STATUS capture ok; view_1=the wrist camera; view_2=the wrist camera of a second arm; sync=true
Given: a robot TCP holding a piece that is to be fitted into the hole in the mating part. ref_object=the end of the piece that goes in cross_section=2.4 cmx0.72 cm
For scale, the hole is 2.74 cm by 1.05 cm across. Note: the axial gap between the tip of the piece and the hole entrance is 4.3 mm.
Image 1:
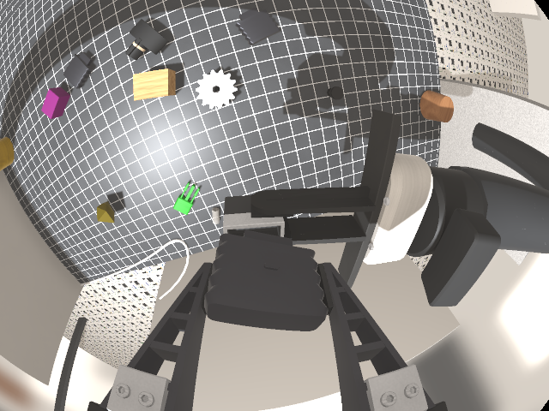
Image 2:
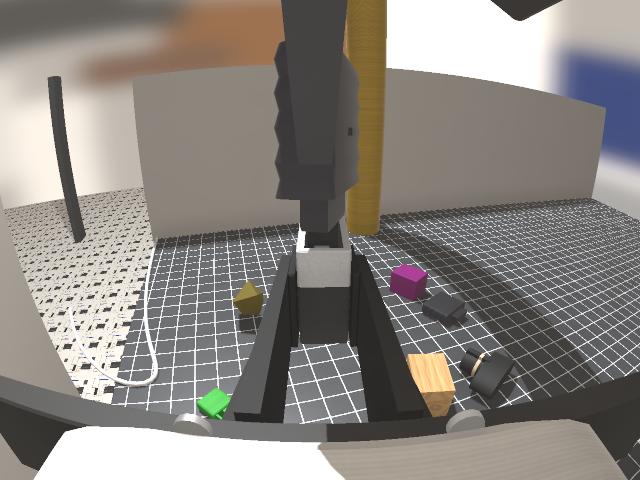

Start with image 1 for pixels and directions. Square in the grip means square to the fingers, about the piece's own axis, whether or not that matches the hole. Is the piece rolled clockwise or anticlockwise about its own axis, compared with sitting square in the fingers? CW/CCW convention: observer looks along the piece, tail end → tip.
Clockwise
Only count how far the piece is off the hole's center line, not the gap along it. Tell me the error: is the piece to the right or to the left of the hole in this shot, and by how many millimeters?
To the right, 6.0 millimeters
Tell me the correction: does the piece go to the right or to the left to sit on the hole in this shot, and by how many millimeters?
To the left, 6.0 millimeters
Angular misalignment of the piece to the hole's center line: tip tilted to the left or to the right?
Right
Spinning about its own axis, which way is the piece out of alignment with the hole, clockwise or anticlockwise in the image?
It's out clockwise.
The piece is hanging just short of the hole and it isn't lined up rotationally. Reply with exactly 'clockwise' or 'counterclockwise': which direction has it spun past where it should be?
clockwise
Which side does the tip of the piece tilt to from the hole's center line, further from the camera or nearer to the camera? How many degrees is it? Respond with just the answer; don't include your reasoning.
Further, 1.0°
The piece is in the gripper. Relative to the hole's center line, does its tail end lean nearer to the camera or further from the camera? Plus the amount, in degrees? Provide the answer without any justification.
Nearer, 1.0°
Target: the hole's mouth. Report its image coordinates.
[254, 235]
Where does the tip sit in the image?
[267, 239]
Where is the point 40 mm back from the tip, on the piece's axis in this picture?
[266, 307]
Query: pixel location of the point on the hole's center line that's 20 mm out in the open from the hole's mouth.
[258, 263]
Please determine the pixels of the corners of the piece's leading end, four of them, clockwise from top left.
[246, 229], [290, 238], [286, 248], [243, 240]
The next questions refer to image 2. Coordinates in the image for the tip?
[324, 222]
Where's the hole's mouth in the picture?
[323, 229]
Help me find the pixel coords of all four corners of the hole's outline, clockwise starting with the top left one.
[307, 214], [338, 214], [343, 247], [304, 248]
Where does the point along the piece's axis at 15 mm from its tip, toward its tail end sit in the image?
[324, 169]
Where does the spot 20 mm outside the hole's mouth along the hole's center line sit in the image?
[323, 163]
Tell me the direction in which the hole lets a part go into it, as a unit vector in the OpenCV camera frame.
[0.00, 0.92, 0.39]
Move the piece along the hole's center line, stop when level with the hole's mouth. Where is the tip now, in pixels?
[324, 236]
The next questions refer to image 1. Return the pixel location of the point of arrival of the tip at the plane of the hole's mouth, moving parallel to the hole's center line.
[265, 234]
